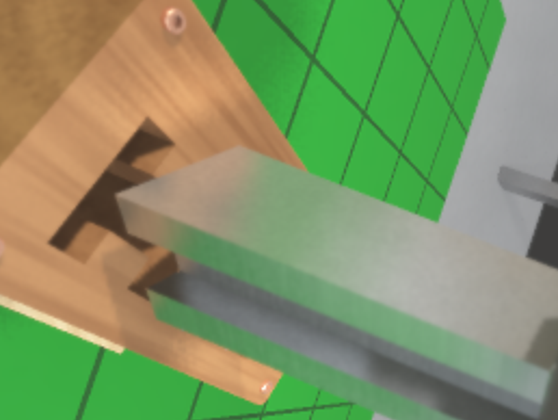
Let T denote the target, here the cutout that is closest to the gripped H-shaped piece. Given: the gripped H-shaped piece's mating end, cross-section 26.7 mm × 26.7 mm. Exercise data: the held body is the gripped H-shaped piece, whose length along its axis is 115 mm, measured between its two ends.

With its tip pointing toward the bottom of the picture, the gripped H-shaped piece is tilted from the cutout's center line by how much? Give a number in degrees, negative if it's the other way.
+1
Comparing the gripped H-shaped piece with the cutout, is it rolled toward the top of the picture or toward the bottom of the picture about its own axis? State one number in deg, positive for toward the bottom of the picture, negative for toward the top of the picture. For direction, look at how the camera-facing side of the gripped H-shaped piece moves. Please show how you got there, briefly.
Across its tip, its midline runs from (181, 169) to (209, 283)
Matched to the cutout, that would run from (150, 193) to (233, 260)
So it's rolled about 33° toward the top of the picture
Answer: -33
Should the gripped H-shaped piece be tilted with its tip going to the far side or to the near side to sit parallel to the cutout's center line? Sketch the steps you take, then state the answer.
Tip at (196, 230)
50 mm back along its center line: (424, 323)
If it were straight, that would be at (427, 329)
The difference has a component of 5.0 px to the near side
At about 1.71 px/mm, that's 5.0 / 1.71 = 2.9 mm
Its tail end leans asin(2.9 / 50) = 3° that way, so its tip points to the far side
Answer: near side
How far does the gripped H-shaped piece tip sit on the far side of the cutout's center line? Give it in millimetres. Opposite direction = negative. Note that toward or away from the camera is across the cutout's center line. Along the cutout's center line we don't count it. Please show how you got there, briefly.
Tip at (196, 230), cutout at (151, 217)
Gap along the axis ≈ 7.5 mm
Pushed straight in, it lands at (161, 215)
Its miss has a component of 8.7 px to the far side
Scale that way ≈ 4.17 px/mm
Offset = 8.7 / 4.17 = 2.1 mm
Answer: +2.1
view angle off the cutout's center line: 50°
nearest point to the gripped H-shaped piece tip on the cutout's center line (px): (186, 232)
